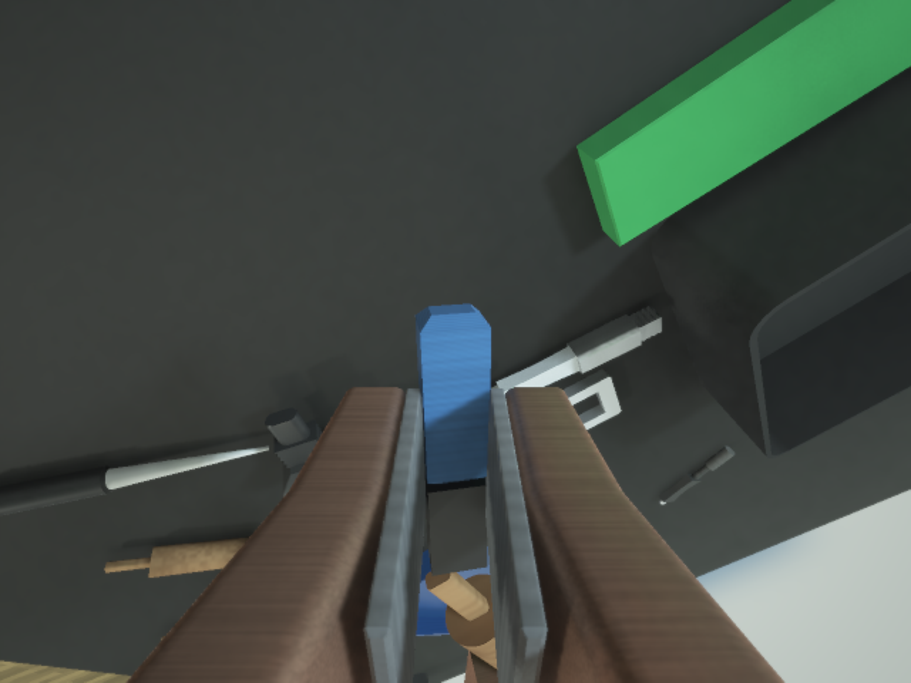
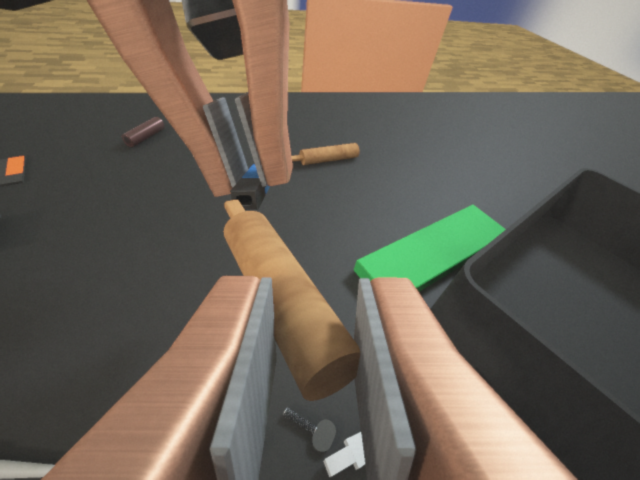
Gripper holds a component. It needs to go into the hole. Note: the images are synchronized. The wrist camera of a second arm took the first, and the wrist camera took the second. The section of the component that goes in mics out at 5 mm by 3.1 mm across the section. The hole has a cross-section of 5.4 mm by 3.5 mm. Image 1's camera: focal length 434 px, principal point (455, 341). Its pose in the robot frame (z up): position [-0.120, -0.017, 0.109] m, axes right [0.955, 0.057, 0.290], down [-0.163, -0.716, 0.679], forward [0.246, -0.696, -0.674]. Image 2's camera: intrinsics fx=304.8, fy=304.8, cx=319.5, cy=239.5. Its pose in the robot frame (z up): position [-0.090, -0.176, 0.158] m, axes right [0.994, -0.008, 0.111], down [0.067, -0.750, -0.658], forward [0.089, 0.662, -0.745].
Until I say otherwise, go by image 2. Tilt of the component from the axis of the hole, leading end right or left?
Left

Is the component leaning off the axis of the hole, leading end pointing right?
No

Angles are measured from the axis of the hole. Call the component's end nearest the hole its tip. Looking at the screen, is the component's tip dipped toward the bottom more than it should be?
No

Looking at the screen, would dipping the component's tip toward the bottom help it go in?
Yes

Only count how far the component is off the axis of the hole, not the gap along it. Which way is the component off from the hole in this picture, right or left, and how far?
Left, 3.3 mm

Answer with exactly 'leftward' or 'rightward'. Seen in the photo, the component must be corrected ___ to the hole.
rightward
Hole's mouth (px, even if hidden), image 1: (456, 555)
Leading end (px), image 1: (437, 576)
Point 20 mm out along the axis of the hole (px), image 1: (457, 634)
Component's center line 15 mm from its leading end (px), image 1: (473, 606)
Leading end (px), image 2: (231, 204)
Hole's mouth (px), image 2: (244, 200)
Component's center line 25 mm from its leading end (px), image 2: (256, 244)
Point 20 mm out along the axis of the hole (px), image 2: (229, 222)
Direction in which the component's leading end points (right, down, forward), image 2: [-0.48, -0.54, 0.69]
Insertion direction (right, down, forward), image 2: [-0.01, -0.44, 0.90]
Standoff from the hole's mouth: 4.1 mm
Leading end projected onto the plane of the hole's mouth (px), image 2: (234, 200)
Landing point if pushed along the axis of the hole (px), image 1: (436, 559)

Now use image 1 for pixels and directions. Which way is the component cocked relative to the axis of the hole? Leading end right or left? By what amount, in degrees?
26.1° left
